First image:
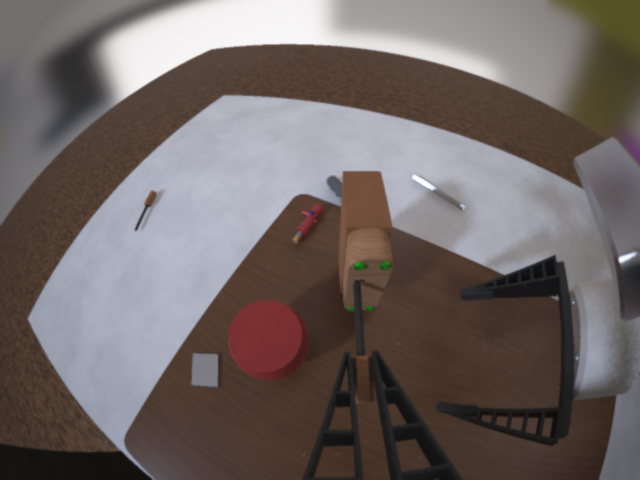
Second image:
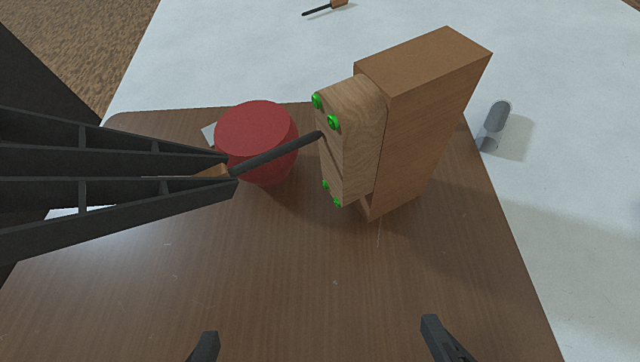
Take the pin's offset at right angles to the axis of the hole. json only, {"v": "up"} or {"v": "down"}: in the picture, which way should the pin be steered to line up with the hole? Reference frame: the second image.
{"v": "down"}

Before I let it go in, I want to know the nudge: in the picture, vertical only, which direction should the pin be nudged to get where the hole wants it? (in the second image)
Down
